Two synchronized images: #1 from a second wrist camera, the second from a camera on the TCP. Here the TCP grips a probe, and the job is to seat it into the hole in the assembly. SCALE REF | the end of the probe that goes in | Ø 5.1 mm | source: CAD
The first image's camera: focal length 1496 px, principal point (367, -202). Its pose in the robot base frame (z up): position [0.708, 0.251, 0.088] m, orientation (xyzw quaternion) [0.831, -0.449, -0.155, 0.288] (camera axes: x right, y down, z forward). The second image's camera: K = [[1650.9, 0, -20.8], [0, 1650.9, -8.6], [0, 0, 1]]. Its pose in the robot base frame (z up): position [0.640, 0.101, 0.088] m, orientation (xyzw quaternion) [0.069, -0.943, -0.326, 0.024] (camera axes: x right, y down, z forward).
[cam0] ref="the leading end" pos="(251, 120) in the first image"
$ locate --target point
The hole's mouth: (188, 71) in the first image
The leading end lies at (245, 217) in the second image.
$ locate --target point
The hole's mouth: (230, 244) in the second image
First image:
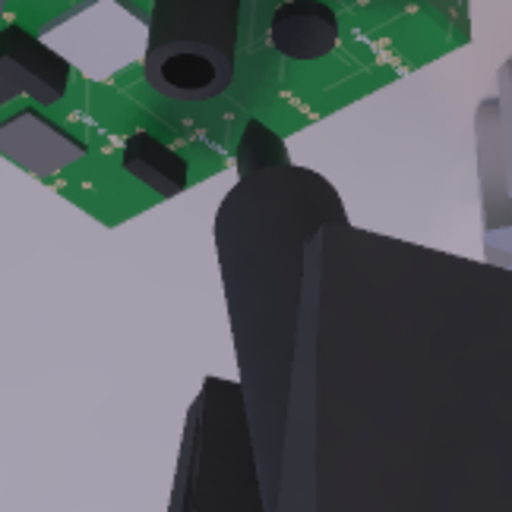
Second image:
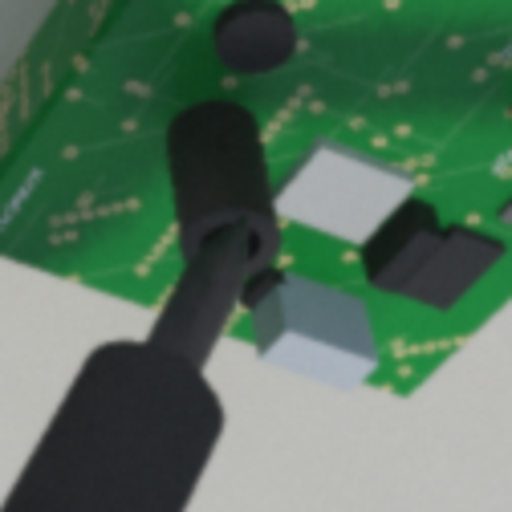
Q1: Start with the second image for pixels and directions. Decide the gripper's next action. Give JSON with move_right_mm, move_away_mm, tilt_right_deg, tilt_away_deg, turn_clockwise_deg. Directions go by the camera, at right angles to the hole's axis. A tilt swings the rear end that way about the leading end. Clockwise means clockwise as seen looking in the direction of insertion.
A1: {"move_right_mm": -1.7, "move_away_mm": 7.0, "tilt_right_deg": 26, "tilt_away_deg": 6, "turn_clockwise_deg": 0}
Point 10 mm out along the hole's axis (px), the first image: (178, 151)
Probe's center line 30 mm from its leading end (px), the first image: (295, 283)
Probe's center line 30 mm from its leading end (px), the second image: (103, 491)
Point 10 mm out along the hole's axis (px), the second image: (244, 333)
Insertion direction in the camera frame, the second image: [0.00, -0.62, 0.79]
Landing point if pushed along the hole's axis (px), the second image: (240, 186)
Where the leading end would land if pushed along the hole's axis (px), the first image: (254, 92)

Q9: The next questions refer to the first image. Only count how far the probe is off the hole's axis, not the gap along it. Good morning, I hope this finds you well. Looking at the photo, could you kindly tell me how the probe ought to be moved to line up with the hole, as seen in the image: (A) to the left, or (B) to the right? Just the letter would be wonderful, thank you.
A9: A

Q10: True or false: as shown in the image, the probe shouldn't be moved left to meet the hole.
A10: False
